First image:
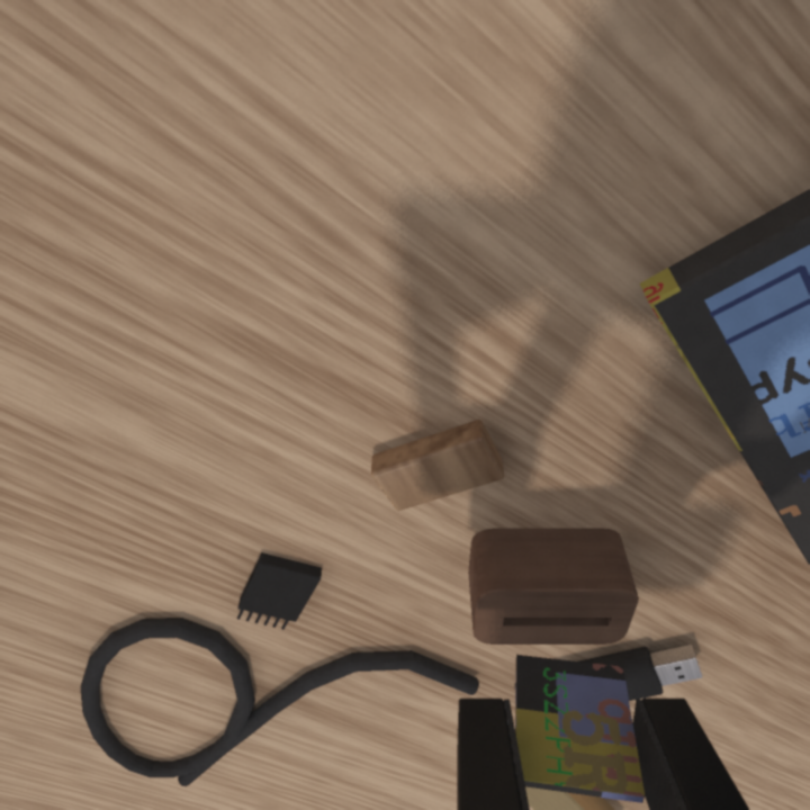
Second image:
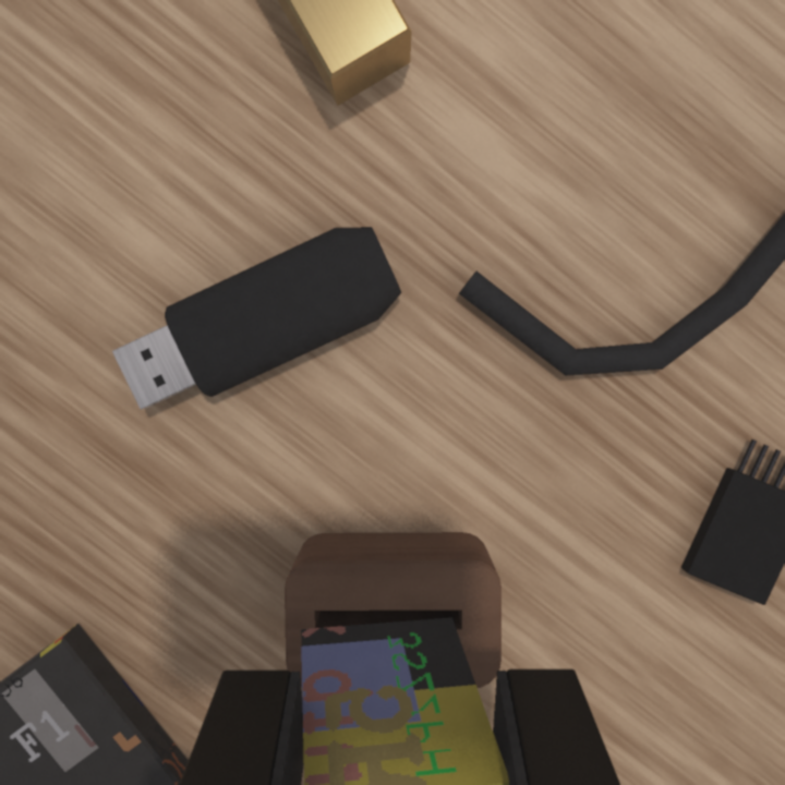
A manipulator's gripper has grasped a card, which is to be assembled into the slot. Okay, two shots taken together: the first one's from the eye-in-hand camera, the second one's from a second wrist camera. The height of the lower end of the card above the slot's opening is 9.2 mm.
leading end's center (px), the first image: (568, 663)
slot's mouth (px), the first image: (556, 621)
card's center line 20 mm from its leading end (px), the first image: (574, 737)
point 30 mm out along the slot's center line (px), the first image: (580, 750)
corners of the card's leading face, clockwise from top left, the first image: (516, 653), (623, 666), (621, 672), (515, 660)
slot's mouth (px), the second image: (388, 619)
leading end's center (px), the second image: (377, 628)
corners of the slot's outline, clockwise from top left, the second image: (314, 610), (462, 609), (462, 629), (314, 630)
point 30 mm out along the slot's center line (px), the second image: (385, 712)
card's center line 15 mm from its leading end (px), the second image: (390, 696)
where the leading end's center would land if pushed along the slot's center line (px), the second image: (378, 606)
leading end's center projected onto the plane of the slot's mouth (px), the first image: (562, 627)
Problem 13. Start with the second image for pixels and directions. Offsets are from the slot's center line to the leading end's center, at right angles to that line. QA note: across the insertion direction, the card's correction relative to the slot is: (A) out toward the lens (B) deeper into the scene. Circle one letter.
B
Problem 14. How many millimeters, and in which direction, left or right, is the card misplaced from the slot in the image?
2 mm, left
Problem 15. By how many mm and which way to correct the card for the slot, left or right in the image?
2 mm right
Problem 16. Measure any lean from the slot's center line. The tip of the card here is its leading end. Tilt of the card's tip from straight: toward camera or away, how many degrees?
Toward, 14°
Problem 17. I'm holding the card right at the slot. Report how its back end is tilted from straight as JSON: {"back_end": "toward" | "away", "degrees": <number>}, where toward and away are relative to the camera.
{"back_end": "away", "degrees": 14}
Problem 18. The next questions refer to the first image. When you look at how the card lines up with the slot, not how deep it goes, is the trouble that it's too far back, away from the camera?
Yes
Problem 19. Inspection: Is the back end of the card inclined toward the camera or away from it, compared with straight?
The back end is inclined 15° toward the camera.
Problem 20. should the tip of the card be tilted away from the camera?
no
